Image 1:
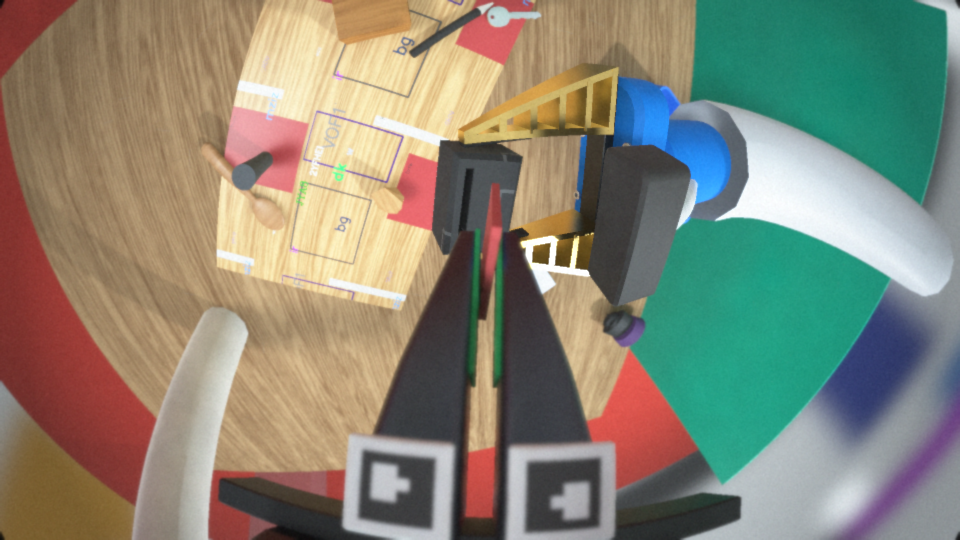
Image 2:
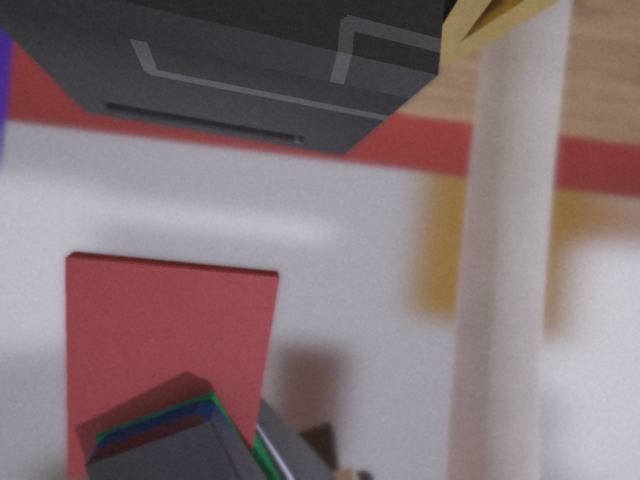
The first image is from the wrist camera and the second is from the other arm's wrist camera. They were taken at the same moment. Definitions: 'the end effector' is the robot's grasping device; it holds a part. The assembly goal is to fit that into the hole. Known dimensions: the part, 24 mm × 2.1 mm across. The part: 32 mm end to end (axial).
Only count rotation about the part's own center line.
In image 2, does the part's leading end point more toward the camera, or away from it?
Toward
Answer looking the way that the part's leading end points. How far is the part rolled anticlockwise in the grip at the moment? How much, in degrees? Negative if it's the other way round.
-6
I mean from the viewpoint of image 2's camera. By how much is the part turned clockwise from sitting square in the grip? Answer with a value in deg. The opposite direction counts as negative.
-6
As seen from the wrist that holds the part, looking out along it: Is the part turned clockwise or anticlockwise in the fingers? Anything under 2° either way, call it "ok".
Clockwise
